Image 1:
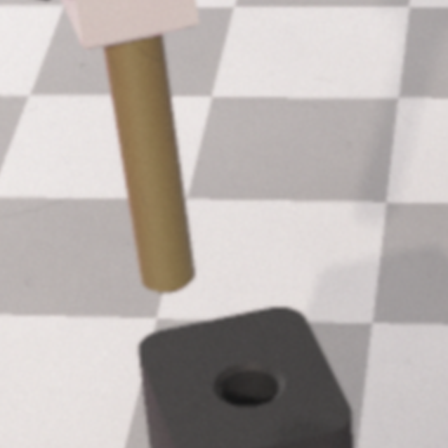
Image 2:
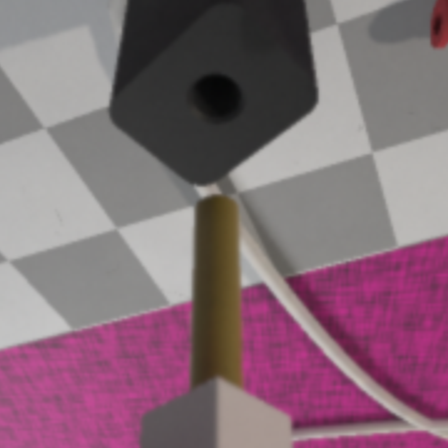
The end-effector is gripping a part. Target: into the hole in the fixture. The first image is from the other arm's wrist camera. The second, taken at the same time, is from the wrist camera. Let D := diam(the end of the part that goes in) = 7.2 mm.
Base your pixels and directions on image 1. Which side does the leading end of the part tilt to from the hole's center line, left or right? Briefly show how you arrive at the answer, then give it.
Leading end at (168, 280)
30 mm back along its center line: (136, 66)
If it were straight, that would be at (146, 68)
The difference has a component of 9.4 px left
At about 8.53 px/mm, that's 9.4 / 8.53 = 1.1 mm
Its tail end leans asin(1.1 / 30) = 2° that way, so its leading end points right
=> Right
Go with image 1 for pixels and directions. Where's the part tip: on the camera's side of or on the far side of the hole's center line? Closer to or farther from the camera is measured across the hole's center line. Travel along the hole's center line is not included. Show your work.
Image 1: leading end at (168, 280), hole at (249, 384)
Image 2: leading end at (216, 207), hole at (216, 98)
Let g be the gap along the axis, d the offset away from image 1's camera, and s the offset to the right in image 1
s ≈ -9.2 mm
In image 1 it looks 13.9 mm out along the axis: 0.79 g + 0.61 d + 0.01 s = 13.9
In image 2 it looks 0.2 mm across the axis (right is positive): -0.84 d - 0.54 s = 0.2
Solving: g = 13.3 mm, d = 5.7 mm
=> Far side
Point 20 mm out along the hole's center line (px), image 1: (239, 256)
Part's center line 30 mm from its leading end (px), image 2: (216, 369)
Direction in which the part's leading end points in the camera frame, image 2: [-0.01, -0.82, 0.58]
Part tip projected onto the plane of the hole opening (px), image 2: (217, 153)
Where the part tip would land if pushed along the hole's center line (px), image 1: (177, 364)
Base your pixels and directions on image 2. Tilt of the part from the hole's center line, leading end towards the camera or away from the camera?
Towards
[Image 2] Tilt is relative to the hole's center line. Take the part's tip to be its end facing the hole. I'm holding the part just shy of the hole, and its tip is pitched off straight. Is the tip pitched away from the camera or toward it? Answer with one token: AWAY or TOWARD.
TOWARD
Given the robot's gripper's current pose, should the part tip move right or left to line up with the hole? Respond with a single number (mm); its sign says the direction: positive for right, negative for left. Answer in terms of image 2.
-0.2
